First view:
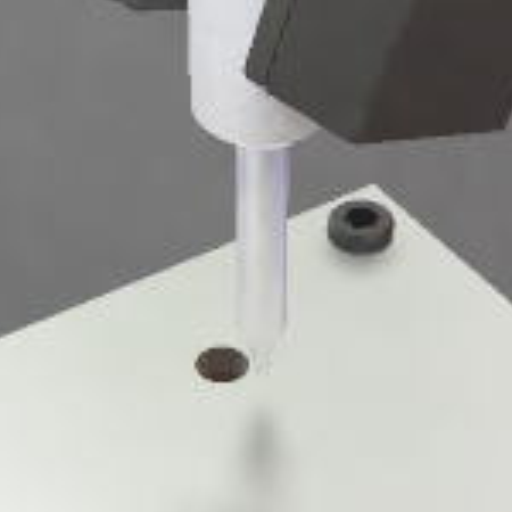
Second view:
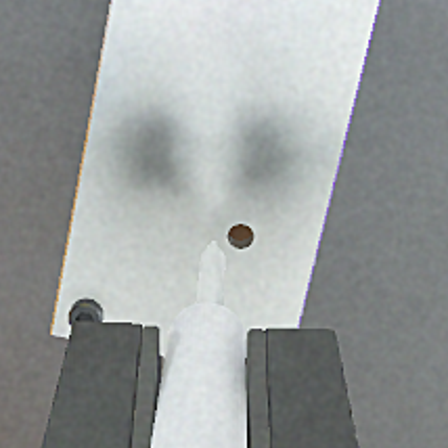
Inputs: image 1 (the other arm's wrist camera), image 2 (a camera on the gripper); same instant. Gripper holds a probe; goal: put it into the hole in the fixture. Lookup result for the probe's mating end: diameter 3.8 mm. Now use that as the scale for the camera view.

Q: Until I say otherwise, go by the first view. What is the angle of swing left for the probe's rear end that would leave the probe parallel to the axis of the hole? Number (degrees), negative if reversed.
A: -1

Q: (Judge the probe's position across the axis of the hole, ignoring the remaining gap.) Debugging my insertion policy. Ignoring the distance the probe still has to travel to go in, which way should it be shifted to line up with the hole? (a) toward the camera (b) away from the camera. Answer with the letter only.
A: b

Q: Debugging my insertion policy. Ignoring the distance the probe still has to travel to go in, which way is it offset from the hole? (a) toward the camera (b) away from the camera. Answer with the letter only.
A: a

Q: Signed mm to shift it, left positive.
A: 3.2 mm

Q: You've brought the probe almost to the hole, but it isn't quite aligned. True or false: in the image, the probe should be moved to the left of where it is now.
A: True

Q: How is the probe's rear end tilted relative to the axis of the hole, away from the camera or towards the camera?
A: Towards

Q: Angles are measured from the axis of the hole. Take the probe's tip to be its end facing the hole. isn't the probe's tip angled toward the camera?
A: no
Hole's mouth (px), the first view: [222, 364]
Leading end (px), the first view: [262, 374]
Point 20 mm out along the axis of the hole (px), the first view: [221, 166]
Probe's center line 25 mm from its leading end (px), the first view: [262, 129]
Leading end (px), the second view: [214, 242]
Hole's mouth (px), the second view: [240, 236]
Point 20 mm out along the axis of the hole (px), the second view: [245, 306]
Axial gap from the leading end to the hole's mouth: 0.17 cm
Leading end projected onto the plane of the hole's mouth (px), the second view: [214, 236]
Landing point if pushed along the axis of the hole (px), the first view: [261, 390]
